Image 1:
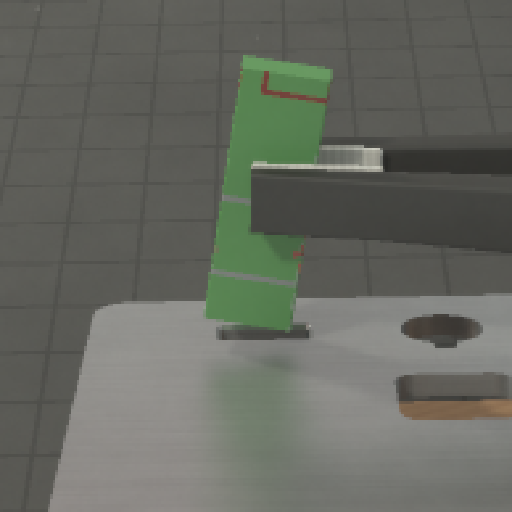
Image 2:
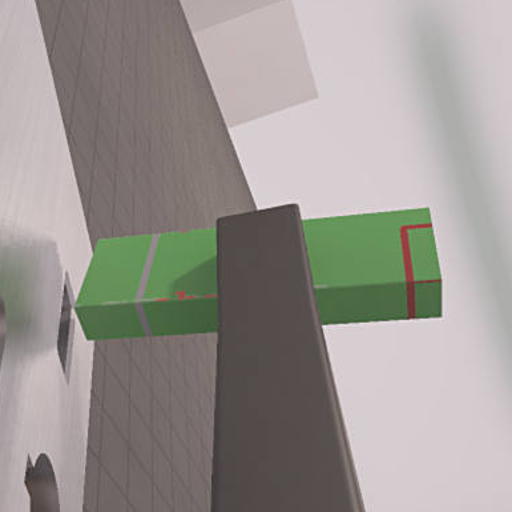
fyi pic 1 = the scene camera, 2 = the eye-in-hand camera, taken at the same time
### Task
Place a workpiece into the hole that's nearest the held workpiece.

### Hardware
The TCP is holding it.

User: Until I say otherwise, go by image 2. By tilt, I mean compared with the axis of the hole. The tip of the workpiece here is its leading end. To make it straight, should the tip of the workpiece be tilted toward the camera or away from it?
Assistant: The tip should be tilted 11.8° toward the camera.

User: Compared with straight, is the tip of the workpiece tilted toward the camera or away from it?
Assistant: The tip is tilted 11.8° away from the camera.

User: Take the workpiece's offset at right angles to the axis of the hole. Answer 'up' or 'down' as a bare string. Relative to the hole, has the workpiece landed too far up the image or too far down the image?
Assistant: up

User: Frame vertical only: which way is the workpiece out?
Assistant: Toward the top

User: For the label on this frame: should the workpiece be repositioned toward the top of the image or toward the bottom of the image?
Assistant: Bottom
